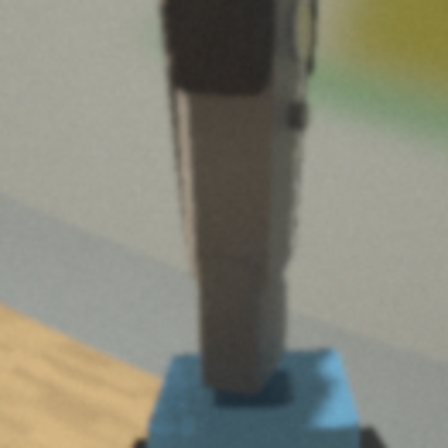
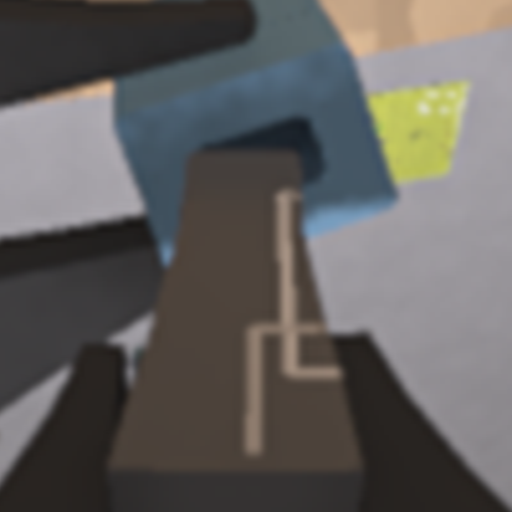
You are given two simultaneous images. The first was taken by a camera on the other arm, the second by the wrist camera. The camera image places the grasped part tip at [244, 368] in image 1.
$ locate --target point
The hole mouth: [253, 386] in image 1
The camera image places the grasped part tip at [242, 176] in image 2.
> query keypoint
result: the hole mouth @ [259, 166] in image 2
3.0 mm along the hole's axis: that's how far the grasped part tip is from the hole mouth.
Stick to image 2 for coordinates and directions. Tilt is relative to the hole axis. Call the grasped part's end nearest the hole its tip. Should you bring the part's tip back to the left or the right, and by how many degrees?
The left, 8°

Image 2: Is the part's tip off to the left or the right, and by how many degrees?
The right, 8°

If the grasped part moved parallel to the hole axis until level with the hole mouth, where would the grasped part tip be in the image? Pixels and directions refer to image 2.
[239, 165]

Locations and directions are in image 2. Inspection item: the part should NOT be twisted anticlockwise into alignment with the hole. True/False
False

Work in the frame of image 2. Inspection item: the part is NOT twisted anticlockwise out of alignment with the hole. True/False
True

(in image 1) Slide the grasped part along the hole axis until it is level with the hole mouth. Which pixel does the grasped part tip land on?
[245, 392]

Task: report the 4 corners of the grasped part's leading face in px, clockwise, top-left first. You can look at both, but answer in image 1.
[234, 344], [286, 351], [257, 395], [199, 386]

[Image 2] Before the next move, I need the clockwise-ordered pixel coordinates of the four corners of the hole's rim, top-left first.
[187, 152], [308, 112], [330, 177], [212, 217]

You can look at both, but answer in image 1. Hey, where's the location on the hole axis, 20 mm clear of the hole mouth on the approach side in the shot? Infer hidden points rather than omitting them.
[246, 220]

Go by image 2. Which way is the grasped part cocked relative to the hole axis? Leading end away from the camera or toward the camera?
Toward

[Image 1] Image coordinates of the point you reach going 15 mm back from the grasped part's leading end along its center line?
[243, 245]

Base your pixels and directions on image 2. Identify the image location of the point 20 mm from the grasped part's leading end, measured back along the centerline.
[241, 278]

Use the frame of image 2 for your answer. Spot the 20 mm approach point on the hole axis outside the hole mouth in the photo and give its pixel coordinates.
[287, 249]

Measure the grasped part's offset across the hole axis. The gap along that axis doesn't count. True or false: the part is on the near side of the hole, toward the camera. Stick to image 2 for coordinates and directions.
True

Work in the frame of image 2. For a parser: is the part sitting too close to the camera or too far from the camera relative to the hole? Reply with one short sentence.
It is too close to the camera.

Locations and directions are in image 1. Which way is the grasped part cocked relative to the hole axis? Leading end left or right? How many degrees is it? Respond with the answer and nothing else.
2° left

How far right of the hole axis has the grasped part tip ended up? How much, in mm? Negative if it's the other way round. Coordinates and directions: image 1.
-0.9

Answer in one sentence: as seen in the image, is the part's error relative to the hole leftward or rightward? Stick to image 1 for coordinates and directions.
Its error is leftward.
